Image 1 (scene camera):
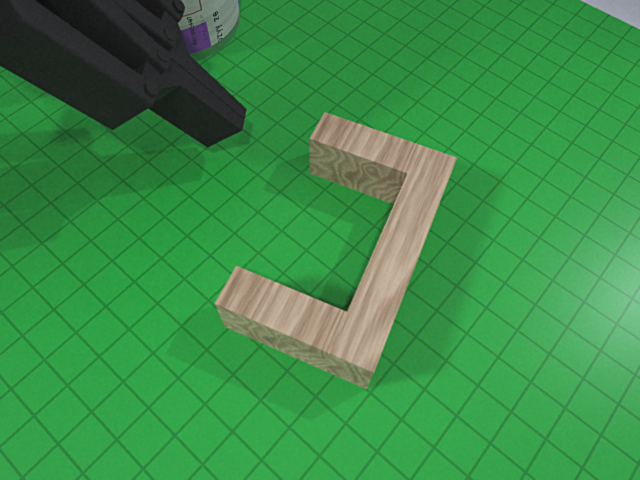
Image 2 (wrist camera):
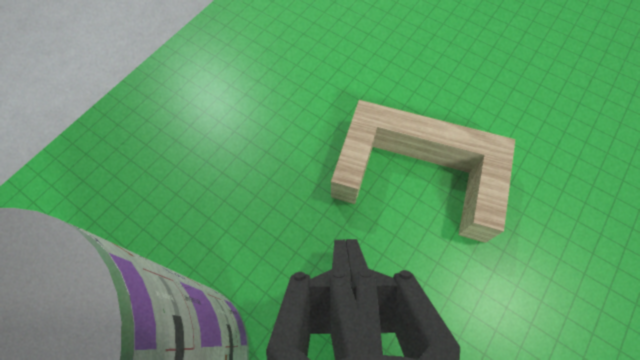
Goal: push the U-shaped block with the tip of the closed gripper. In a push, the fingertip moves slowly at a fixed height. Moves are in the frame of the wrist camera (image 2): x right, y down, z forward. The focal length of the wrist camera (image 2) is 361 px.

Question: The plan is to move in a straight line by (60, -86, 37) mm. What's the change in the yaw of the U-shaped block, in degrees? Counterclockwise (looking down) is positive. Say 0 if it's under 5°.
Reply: -31

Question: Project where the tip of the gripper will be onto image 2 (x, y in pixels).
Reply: (440, 102)

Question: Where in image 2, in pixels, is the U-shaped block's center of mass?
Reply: (422, 158)
